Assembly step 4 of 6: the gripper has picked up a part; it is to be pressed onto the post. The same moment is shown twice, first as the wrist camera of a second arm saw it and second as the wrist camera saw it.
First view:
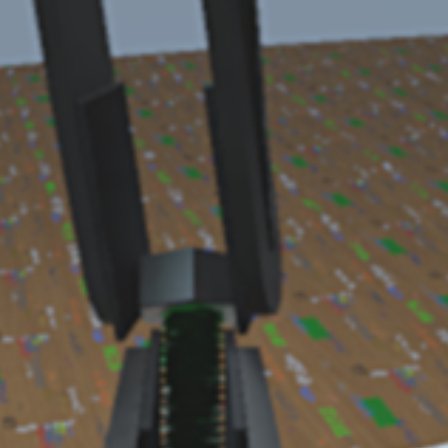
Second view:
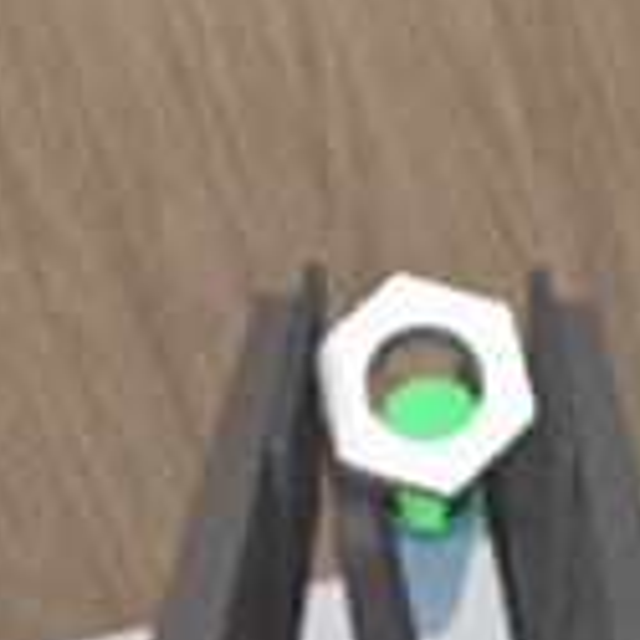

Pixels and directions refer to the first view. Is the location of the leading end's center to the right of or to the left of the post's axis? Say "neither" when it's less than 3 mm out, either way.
neither
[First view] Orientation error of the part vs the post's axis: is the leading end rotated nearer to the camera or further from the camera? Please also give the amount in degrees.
0.0°
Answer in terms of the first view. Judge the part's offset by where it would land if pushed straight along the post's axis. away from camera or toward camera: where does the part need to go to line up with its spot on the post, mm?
toward camera, 2.0 mm
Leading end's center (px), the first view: (192, 316)
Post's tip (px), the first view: (192, 313)
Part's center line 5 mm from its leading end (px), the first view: (192, 278)
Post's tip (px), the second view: (430, 431)
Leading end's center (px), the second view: (423, 403)
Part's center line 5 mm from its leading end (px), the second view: (424, 388)
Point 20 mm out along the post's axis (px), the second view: (433, 366)
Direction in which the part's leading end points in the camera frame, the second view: [0.03, 0.41, 0.91]
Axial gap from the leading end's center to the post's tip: 0.2 mm
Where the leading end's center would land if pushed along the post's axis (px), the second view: (423, 404)
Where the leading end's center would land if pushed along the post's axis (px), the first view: (192, 317)
